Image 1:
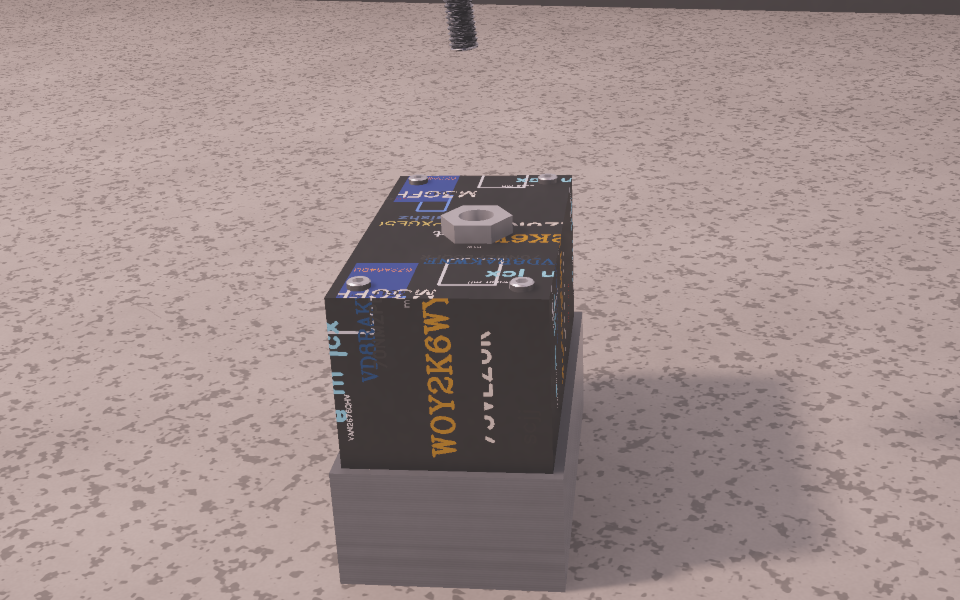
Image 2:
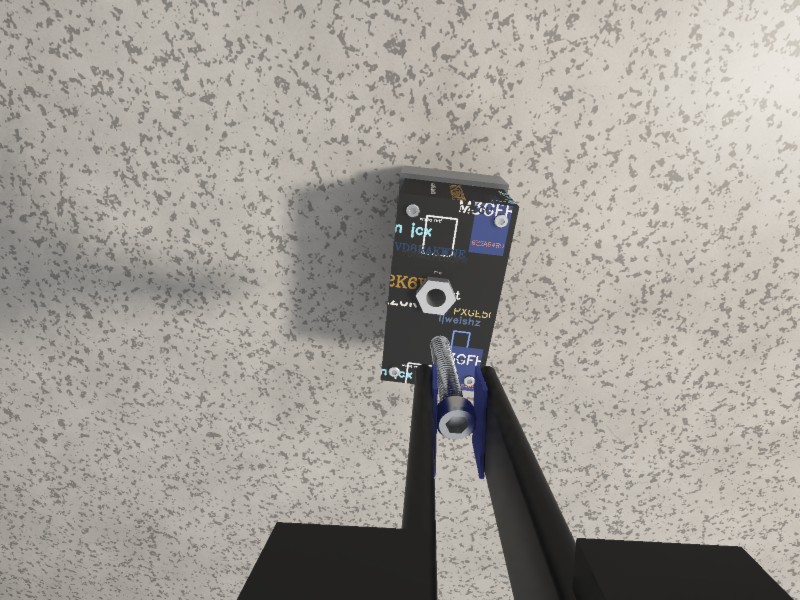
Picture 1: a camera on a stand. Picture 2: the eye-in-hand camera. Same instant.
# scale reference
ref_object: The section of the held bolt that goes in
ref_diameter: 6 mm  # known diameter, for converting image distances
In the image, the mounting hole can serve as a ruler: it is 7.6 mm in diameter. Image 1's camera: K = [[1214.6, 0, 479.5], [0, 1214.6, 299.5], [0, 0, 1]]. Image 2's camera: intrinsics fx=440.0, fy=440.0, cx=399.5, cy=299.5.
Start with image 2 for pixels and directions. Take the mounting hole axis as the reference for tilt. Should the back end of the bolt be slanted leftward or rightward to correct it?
It should be slanted leftward.

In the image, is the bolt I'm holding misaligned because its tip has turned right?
No

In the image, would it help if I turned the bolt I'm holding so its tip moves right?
Yes

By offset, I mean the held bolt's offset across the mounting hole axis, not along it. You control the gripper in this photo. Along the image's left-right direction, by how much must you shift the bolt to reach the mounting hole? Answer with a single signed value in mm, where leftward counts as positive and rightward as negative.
+1 mm

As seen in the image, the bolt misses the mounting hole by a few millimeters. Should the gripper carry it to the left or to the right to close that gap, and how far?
To the left, 1 mm
